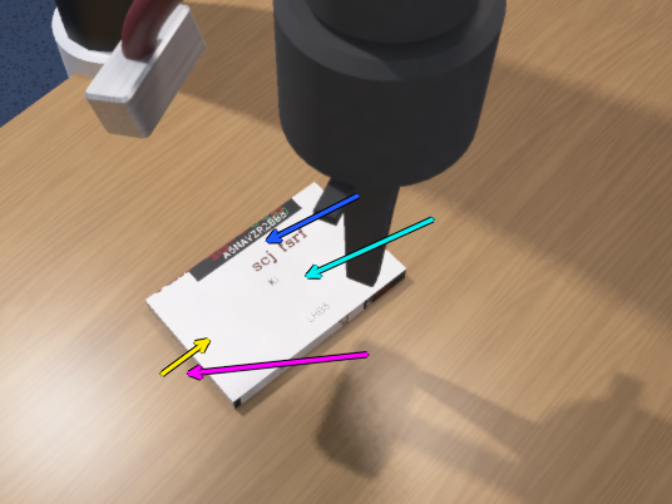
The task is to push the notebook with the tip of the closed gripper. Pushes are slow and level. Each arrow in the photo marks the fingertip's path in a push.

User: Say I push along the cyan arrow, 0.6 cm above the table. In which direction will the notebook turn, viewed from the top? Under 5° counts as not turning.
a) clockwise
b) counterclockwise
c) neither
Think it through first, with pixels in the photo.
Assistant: The push goes from (431, 219) to (308, 275).
In the photo, it goes mostly left.
The center of mass is at (277, 288).
The push's line passes through the center of mass.
Pushing left, through the center of mass, slides it with almost no turn.
Answer: c
